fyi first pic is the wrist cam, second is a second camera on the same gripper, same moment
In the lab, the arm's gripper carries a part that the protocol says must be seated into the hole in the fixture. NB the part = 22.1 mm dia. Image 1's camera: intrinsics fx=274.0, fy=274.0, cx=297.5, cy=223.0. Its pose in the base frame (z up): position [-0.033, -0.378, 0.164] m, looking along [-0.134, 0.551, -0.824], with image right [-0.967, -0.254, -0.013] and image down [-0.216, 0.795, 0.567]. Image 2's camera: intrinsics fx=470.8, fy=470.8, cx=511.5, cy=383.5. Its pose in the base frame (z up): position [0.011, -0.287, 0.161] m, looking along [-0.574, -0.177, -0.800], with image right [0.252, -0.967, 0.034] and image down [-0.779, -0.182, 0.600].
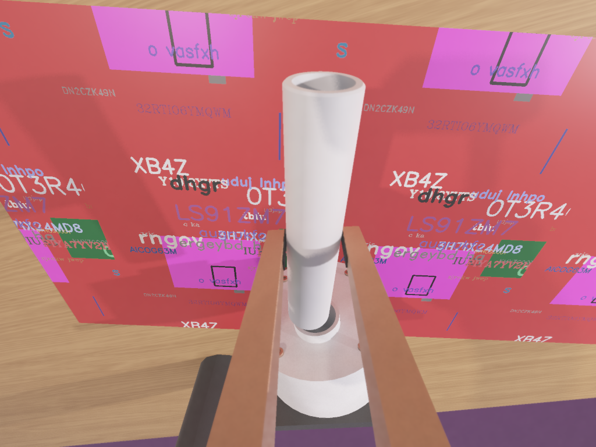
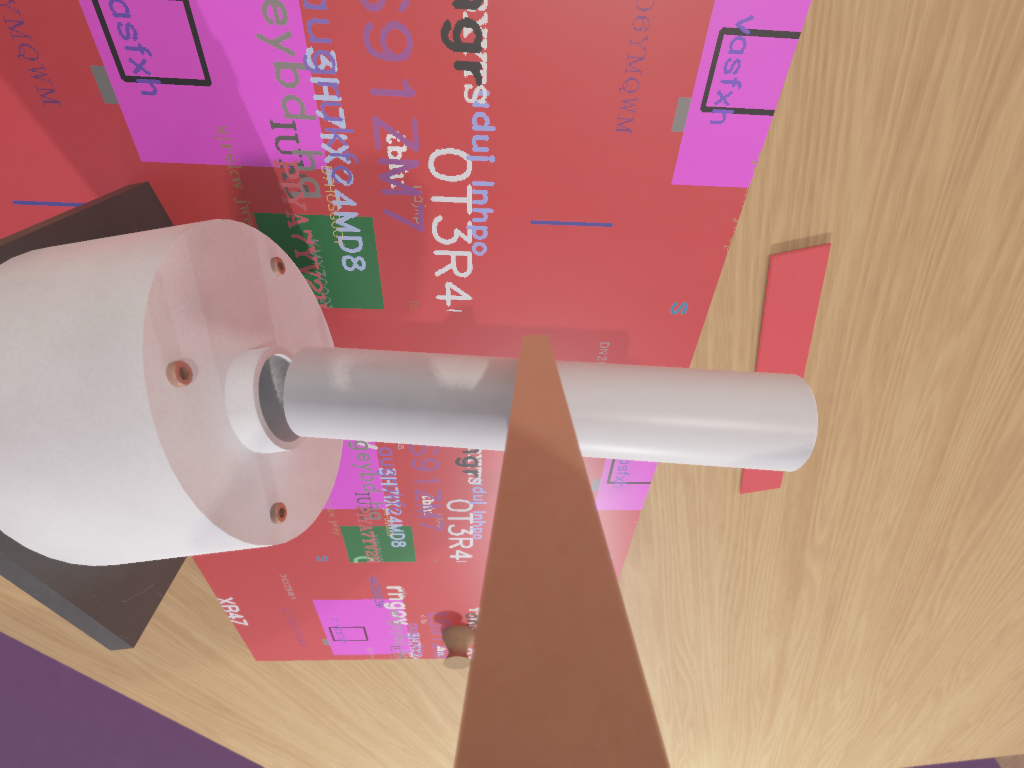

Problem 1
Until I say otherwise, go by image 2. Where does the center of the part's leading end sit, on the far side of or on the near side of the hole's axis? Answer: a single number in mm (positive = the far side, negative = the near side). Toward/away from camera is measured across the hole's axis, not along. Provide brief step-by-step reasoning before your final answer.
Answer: Image 2: tip at (308, 391), hole at (285, 397)
Image 1: tip at (308, 310), hole at (315, 315)
Let g be the gap along the axis, d the offset away from image 2's camera, and s the offset downward in image 2
s ≈ -0.9 mm
In image 2 it looks 5.2 mm out along the axis: 0.87 g + 0.49 d = 5.2
In image 1 it looks -3.5 mm across the axis (right is positive): 0.65 d + 0.76 s = -3.5
Solving: g = 8.4 mm, d = -4.3 mm
Answer: -4.3

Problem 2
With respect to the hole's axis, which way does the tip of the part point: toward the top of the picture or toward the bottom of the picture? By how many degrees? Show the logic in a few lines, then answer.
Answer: Tip at (308, 391)
50 mm back along its center line: (512, 404)
If it were straight, that would be at (510, 362)
The difference has a component of 41.7 px toward the bottom of the picture
At about 4.21 px/mm, that's 41.7 / 4.21 = 9.9 mm
Its rear end leans asin(9.9 / 50) = 11° that way, so its tip points toward the top of the picture
Answer: 11 degrees up

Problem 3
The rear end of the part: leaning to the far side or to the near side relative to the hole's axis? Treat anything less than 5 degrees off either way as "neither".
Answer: neither

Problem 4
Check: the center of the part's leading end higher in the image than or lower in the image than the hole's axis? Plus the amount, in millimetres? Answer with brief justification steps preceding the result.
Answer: Tip at (308, 391), hole at (285, 397)
Gap along the axis ≈ 8.3 mm
Pushed straight in, it lands at (275, 395)
Its miss has a component of 3.6 px toward the top of the picture
Scale that way ≈ 4.0 px/mm
Offset = 3.6 / 4.0 = 0.9 mm
Answer: 0.9 mm higher
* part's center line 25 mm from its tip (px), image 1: (310, 282)
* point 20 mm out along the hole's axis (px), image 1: (311, 291)
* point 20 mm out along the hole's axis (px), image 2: (361, 387)
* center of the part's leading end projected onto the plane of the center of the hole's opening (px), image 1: (310, 320)

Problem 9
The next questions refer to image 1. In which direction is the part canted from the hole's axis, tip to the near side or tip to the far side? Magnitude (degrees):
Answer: 8 degrees to the far side

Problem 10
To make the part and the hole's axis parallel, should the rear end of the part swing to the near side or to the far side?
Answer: far side
